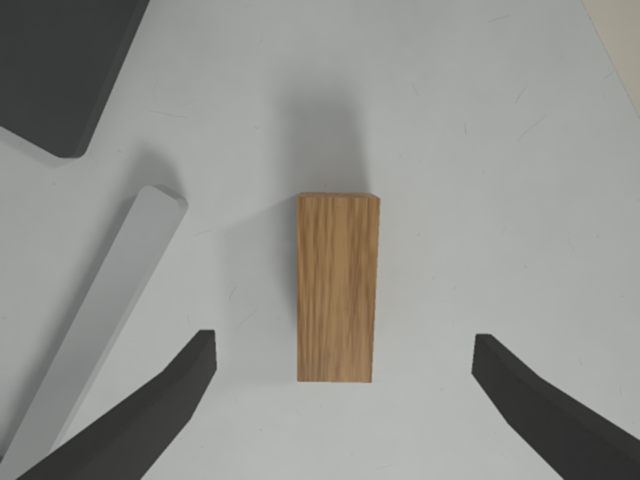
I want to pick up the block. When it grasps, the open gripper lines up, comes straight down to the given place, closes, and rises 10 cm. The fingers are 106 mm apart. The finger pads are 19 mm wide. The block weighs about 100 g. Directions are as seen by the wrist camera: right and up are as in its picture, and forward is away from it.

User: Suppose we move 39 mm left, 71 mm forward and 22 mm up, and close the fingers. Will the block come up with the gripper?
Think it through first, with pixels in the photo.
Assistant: Open fingertips: [186, 277] and [359, 280]
Their height above the table: 11 mm
Way in: a finger hits the block at [376, 279].
Answer: No.
